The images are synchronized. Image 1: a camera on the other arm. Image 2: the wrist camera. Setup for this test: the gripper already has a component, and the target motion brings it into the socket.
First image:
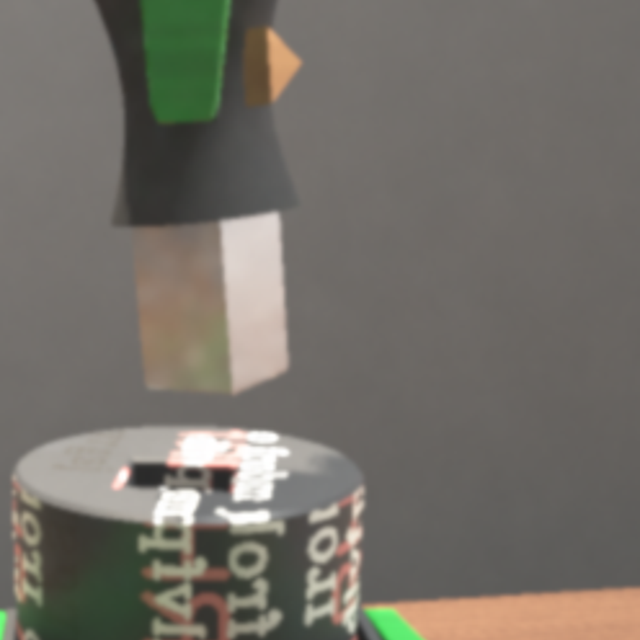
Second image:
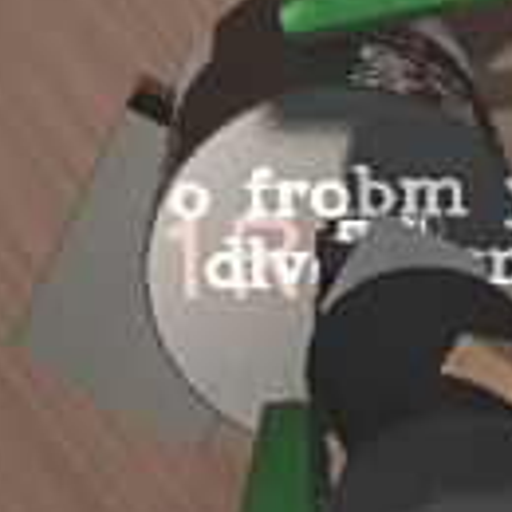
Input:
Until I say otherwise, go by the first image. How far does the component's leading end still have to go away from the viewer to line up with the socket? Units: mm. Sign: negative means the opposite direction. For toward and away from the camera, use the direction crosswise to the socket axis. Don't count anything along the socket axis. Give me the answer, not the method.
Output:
2.4
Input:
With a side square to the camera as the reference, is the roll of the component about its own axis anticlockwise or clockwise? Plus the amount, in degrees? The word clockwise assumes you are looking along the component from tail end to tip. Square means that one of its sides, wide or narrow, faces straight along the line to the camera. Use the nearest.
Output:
clockwise, 34°
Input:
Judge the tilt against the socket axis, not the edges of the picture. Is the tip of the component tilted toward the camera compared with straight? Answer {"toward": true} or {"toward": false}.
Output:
{"toward": false}
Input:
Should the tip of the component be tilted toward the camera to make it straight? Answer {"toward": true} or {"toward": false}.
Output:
{"toward": true}
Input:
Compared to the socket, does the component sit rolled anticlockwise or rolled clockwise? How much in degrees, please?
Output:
clockwise, 29°
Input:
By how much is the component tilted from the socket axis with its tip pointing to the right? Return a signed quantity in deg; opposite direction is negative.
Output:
5
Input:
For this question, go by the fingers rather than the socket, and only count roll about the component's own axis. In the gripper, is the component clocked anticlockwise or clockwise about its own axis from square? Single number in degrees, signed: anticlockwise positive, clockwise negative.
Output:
-29
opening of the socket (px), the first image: (179, 473)
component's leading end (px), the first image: (217, 380)
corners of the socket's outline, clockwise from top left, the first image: (133, 457), (237, 462), (230, 491), (117, 486)
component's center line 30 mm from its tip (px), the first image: (198, 137)
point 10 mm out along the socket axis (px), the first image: (180, 399)
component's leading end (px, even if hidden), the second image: (400, 279)
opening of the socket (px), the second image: (377, 278)
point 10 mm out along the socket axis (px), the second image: (381, 309)
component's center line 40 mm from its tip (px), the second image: (449, 475)
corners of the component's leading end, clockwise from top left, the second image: (378, 209), (477, 256), (422, 345), (324, 301)
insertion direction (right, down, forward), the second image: [0.06, -0.29, 0.95]
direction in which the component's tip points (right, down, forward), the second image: [0.02, -0.37, 0.93]
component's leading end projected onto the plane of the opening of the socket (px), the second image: (393, 238)
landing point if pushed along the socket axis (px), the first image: (215, 479)
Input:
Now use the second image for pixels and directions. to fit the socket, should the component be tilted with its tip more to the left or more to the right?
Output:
right
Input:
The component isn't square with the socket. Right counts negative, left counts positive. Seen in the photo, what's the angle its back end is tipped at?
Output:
-2°
